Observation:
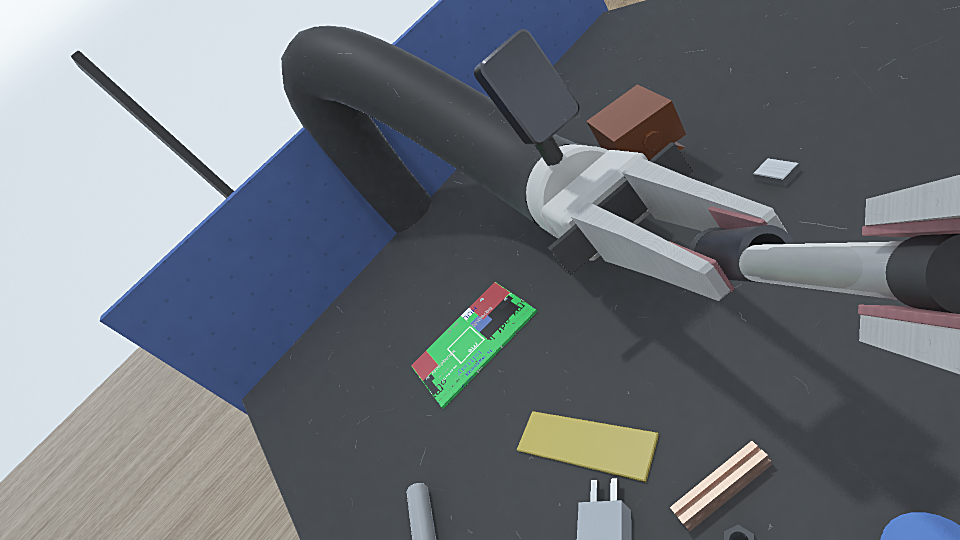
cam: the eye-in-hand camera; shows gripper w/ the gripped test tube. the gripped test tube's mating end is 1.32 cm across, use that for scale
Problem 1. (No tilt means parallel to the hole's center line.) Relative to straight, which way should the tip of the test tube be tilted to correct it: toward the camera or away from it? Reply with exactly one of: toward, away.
toward

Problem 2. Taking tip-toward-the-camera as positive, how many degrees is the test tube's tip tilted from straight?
-4 degrees

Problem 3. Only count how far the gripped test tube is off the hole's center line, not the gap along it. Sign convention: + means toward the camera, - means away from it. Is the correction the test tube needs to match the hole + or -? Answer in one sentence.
The correction is -.

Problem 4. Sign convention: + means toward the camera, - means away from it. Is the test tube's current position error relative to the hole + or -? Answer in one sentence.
The error is +.

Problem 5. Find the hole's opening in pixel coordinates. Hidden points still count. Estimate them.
(767, 254)

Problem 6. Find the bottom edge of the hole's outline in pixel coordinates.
(767, 274)

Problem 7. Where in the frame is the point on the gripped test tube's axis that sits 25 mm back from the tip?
(793, 265)

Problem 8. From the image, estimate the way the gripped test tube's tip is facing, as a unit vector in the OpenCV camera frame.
[0.07, -0.04, 1.00]

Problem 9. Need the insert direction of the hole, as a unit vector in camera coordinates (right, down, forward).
[0.00, -0.02, 1.00]

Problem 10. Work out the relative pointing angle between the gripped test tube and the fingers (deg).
4

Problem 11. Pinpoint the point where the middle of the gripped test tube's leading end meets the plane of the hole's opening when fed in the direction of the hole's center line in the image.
(744, 262)

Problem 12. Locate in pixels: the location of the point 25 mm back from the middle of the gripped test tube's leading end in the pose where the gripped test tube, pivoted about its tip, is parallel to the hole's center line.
(799, 263)
